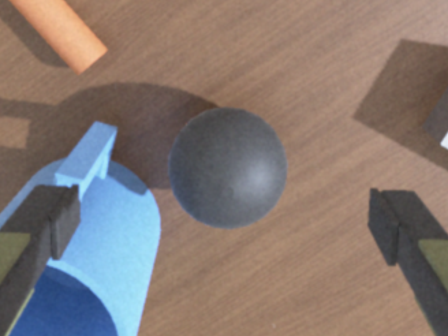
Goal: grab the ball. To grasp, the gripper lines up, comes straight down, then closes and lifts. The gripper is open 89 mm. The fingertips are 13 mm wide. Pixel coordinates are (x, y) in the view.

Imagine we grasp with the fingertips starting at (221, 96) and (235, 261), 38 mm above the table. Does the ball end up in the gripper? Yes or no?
Yes
